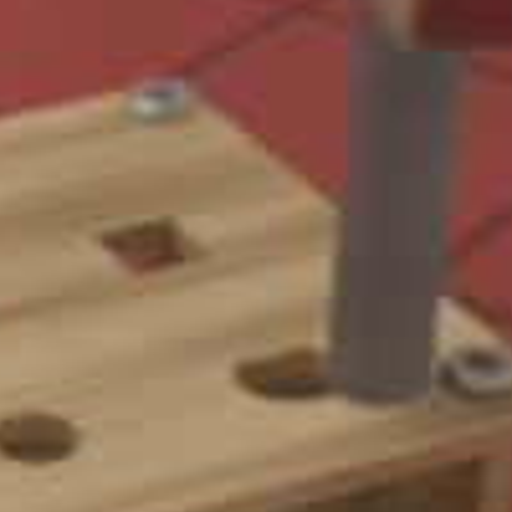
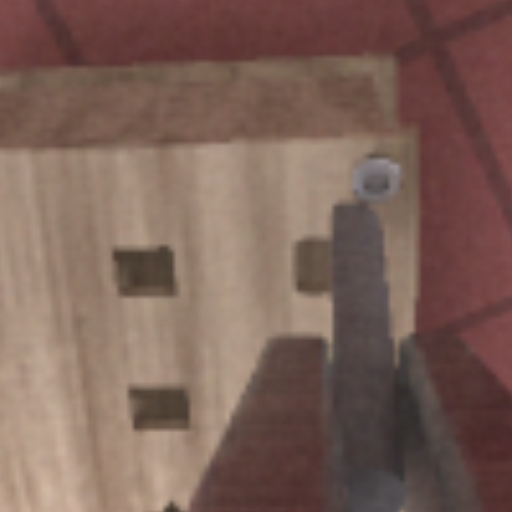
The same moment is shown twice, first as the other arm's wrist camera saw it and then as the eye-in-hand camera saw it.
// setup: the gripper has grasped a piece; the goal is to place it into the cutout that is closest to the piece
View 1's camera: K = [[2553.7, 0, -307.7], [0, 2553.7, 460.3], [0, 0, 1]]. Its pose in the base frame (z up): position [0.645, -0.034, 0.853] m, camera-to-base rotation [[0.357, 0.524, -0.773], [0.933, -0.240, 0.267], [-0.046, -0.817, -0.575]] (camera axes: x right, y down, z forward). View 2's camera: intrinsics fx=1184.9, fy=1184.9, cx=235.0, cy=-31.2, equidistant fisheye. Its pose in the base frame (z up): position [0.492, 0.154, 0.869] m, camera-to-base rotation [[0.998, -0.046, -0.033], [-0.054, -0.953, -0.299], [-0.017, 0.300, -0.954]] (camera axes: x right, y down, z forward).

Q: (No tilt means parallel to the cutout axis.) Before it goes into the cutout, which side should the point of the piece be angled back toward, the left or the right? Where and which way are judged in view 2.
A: It should be angled back toward the left.
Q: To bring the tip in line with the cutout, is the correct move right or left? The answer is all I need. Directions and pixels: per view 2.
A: left
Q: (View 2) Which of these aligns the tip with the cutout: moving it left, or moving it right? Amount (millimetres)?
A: left, 5 mm
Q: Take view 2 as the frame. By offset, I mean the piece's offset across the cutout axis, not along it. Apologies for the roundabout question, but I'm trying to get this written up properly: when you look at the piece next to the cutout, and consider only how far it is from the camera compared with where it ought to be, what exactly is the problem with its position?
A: It's too close to the camera
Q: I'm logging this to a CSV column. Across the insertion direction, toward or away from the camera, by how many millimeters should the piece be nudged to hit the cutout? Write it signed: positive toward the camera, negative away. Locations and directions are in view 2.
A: -5
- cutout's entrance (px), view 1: (287, 371)
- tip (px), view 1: (377, 380)
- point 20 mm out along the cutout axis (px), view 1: (309, 157)
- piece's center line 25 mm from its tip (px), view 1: (402, 101)
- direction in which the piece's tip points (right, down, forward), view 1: [0.07, 0.84, 0.54]
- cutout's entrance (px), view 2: (314, 266)
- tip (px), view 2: (349, 229)
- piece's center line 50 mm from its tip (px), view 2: (361, 495)
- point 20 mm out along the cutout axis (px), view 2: (322, 355)
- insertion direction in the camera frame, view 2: [0.02, -0.30, 0.95]
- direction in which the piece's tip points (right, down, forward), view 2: [0.06, -0.31, 0.95]
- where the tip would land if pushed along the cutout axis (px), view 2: (349, 228)
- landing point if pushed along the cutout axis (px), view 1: (377, 383)
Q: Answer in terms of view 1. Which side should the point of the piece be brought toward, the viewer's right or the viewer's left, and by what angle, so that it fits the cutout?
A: The viewer's left, 2°
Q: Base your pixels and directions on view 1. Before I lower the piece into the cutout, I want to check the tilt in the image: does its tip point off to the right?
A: Yes
